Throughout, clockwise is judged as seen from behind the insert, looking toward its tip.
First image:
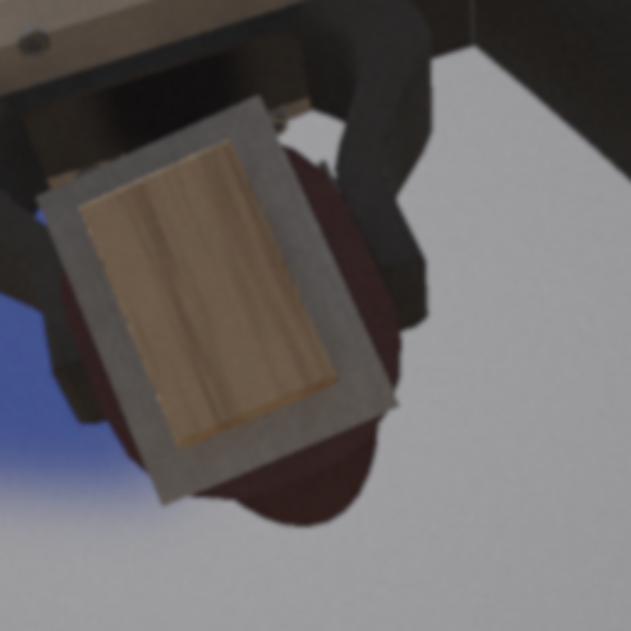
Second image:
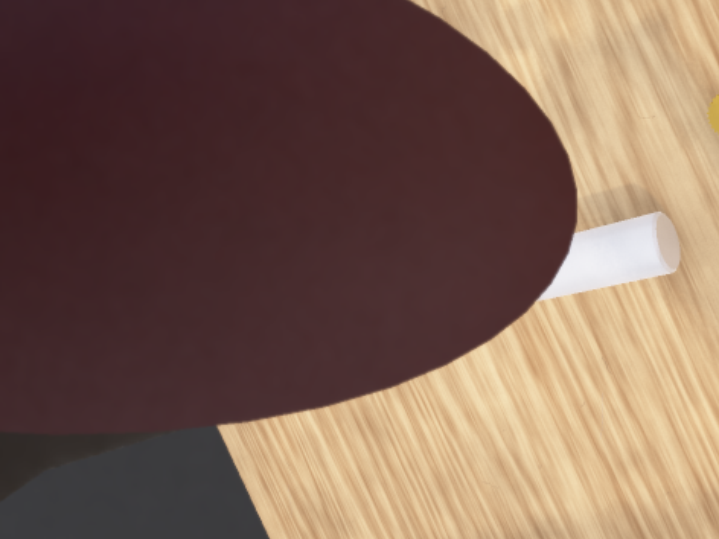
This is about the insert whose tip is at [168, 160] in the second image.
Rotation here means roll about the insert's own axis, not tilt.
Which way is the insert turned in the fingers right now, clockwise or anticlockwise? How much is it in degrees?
Clockwise, 6°

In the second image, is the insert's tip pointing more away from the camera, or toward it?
Away
